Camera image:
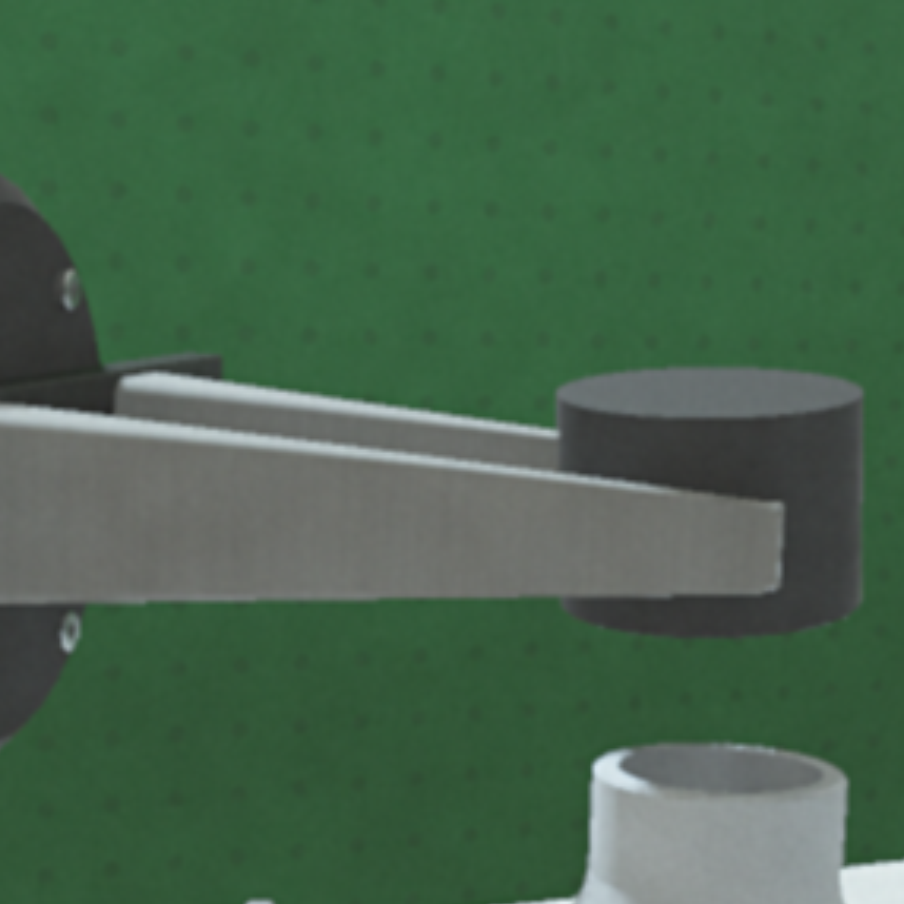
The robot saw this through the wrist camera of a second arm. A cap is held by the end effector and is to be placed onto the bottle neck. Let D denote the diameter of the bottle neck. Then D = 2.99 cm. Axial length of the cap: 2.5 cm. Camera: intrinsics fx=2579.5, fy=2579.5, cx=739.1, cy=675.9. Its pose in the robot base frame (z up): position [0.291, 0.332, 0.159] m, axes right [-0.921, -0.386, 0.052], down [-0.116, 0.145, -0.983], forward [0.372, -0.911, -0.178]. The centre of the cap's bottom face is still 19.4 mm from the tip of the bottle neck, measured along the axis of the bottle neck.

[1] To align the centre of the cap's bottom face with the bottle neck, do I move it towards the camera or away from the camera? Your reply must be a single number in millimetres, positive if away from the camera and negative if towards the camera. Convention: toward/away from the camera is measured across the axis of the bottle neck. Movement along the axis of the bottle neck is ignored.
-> -3.9
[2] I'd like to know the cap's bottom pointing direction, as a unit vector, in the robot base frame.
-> [-0.01, -0.11, -0.99]
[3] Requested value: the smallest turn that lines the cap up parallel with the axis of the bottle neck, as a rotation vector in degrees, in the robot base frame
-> [6, -1, 0]
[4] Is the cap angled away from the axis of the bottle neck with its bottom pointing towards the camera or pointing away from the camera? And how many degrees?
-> Away, 5 degrees
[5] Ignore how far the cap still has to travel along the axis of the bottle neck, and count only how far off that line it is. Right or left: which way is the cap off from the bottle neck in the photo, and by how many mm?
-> Left, 2.2 mm
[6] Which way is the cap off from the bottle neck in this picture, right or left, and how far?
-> Left, 2.2 mm
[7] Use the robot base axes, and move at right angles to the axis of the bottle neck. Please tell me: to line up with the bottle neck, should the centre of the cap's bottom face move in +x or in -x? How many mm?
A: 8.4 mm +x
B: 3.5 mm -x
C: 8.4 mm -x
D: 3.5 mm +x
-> B
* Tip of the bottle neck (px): (720, 769)
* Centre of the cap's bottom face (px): (710, 601)
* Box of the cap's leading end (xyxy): [561, 567, 860, 639]
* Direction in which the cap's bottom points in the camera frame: [0.00, 0.96, 0.27]
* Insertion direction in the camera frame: [-0.05, 0.98, 0.18]
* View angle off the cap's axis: 76 degrees
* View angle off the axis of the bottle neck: 78 degrees
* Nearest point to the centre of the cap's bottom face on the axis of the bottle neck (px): (728, 607)
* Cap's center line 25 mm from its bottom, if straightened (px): (721, 389)
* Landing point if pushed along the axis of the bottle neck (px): (702, 761)
